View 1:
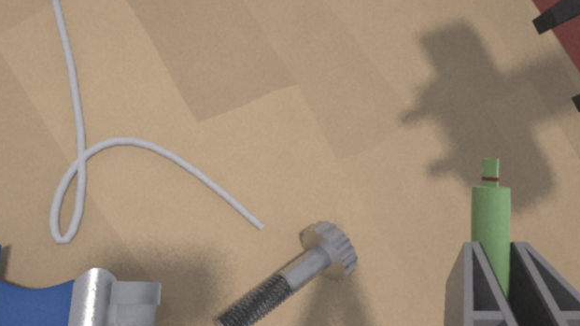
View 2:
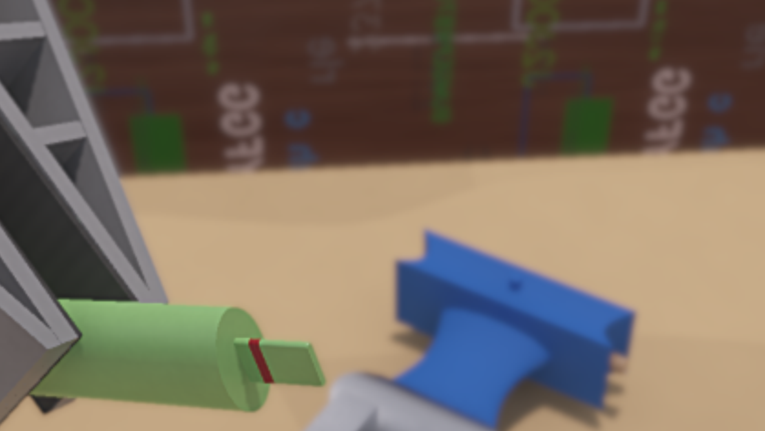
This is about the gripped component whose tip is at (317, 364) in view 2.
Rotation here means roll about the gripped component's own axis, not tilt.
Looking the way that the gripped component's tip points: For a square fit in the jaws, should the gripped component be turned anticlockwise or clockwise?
Anticlockwise
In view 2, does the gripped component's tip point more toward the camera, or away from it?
Toward
